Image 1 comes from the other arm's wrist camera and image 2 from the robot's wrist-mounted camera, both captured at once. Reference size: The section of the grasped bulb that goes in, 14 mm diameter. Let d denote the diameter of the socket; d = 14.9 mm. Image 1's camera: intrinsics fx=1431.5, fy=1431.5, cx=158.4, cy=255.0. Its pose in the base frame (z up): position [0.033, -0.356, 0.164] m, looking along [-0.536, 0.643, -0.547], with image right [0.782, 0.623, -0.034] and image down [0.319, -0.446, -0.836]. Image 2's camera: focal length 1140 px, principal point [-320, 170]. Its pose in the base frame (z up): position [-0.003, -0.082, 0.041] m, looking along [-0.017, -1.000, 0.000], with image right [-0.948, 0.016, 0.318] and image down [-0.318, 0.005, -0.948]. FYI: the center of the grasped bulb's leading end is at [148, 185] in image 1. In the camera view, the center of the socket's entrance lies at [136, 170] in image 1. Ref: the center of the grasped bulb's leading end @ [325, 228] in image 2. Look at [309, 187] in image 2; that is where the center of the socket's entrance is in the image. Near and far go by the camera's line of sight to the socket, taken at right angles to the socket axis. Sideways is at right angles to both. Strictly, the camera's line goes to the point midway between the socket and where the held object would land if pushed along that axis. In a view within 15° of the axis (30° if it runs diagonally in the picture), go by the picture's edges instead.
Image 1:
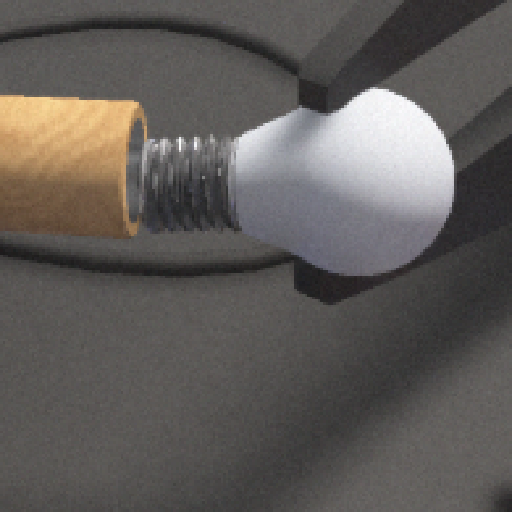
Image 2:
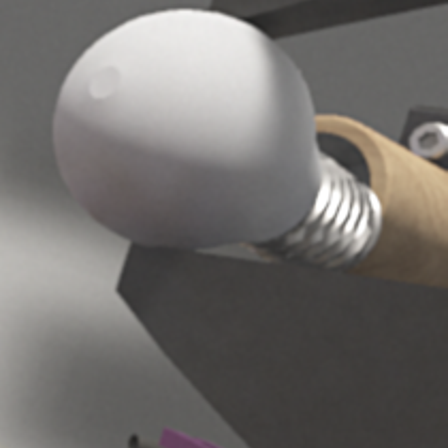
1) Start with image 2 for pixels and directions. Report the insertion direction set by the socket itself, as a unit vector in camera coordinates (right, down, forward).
[0.82, 0.28, 0.50]

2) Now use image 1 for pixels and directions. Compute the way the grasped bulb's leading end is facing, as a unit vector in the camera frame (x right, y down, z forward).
[-0.97, 0.01, 0.24]

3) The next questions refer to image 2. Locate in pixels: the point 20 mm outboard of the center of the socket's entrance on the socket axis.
[216, 142]

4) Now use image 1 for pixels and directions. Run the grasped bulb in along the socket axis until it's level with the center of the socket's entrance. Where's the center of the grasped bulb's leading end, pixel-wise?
[142, 185]

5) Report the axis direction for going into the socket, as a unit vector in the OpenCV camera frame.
[-0.99, -0.06, 0.16]

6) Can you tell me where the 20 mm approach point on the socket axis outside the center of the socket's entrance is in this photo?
[278, 178]

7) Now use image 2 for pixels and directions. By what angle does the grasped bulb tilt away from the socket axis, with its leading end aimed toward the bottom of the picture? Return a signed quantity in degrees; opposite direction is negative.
+5

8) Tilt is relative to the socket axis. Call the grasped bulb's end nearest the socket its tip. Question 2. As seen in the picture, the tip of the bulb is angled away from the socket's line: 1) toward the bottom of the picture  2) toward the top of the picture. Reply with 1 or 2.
1

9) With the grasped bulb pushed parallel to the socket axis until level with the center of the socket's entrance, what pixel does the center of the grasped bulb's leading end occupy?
[328, 230]

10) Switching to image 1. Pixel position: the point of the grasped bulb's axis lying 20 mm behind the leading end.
[286, 183]

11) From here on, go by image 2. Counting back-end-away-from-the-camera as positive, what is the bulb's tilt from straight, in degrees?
3 degrees

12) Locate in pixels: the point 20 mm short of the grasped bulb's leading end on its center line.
[231, 166]

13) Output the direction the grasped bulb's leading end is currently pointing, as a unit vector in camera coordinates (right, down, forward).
[0.80, 0.38, 0.47]

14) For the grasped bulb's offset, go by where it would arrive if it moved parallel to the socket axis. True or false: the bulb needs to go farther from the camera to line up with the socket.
True

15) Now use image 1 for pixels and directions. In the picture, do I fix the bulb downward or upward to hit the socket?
Fix it upward in the picture.
